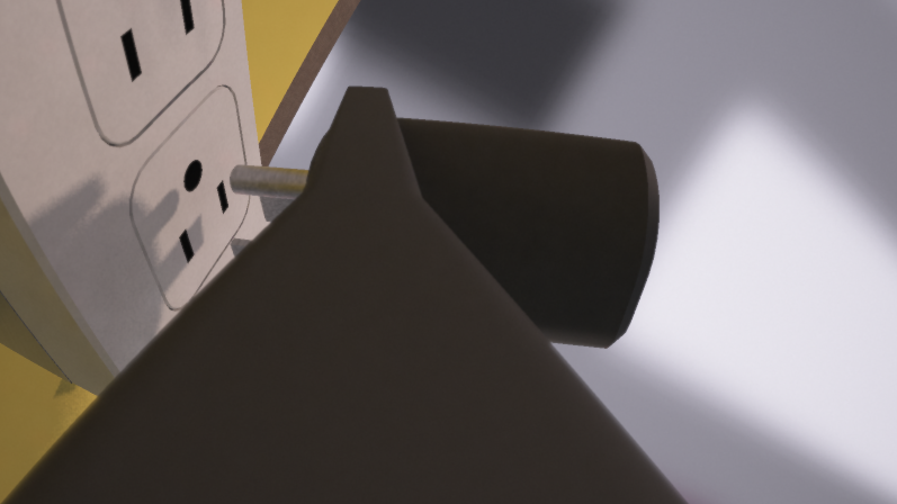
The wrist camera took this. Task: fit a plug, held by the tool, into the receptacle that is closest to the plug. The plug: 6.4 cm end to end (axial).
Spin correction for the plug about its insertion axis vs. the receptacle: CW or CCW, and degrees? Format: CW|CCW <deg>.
CCW 4
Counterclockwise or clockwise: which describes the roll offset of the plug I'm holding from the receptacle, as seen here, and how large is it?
Clockwise, 4°.
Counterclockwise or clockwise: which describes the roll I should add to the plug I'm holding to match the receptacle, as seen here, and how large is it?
Counterclockwise, 4°.
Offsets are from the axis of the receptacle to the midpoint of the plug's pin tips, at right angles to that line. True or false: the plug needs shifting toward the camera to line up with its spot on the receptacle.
True
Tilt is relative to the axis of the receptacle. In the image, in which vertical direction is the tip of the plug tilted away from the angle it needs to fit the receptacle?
Down
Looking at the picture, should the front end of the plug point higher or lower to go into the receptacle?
higher
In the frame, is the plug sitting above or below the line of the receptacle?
Above
